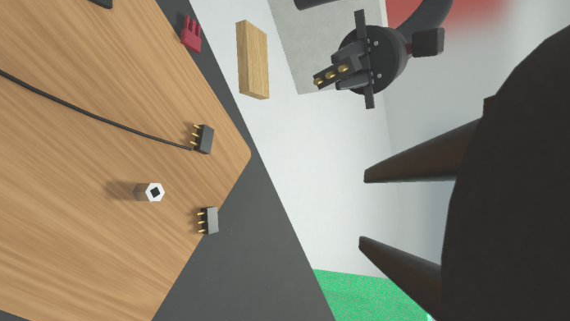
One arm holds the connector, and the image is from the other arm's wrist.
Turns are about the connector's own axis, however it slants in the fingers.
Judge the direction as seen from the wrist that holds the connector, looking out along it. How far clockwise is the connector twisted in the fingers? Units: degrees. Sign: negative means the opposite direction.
15
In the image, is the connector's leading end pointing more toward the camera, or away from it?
Toward
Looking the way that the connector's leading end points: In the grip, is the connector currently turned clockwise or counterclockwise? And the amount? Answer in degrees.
15 deg clockwise
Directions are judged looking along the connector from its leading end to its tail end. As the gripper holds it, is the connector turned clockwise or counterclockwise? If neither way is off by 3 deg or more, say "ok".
Counterclockwise
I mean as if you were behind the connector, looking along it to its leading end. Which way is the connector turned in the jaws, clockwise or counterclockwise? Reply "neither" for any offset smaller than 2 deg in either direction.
Clockwise
